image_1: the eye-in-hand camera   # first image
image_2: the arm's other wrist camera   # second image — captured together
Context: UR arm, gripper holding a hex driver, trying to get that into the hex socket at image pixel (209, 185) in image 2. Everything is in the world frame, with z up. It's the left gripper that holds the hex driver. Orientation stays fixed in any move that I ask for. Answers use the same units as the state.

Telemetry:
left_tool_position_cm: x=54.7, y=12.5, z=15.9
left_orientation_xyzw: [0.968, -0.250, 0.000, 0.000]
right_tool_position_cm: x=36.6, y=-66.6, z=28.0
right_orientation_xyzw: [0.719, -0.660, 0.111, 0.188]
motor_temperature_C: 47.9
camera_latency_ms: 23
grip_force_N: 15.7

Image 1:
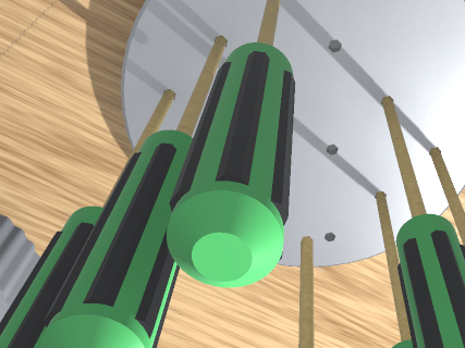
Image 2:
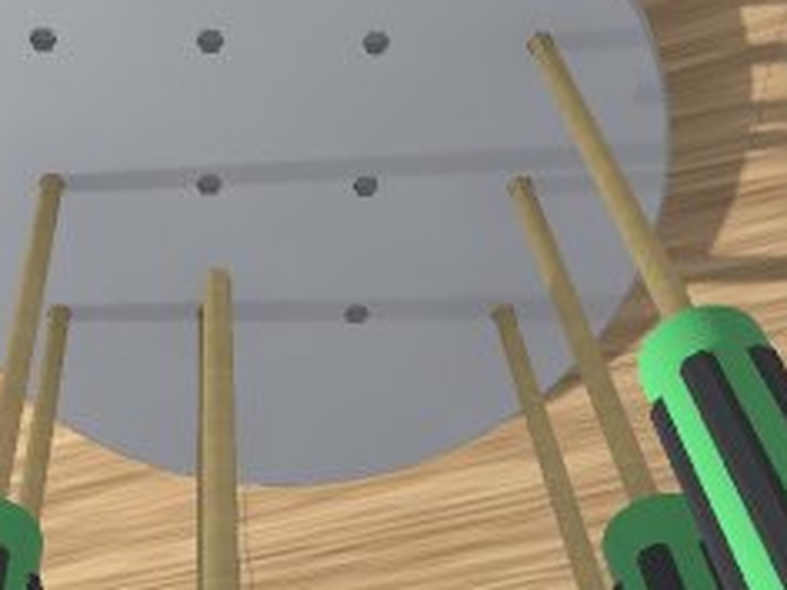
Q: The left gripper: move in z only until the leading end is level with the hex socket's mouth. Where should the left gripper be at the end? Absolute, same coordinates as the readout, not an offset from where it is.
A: x=54.7, y=12.5, z=11.7
